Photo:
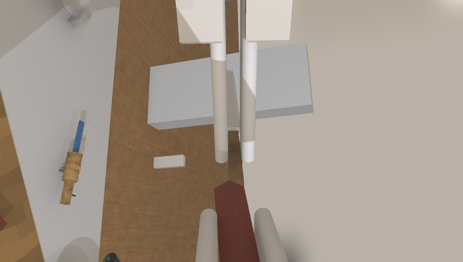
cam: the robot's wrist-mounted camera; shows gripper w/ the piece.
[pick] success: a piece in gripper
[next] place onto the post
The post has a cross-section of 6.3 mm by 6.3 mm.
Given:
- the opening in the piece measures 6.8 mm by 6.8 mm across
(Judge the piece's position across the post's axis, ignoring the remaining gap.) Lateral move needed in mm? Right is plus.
3.5 mm
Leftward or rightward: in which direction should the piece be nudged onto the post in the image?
Rightward
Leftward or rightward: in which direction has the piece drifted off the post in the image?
Leftward
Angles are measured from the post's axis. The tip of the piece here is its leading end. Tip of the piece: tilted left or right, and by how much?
Left by 4°
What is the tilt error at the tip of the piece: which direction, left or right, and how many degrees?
Left, 4°
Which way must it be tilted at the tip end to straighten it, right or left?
right
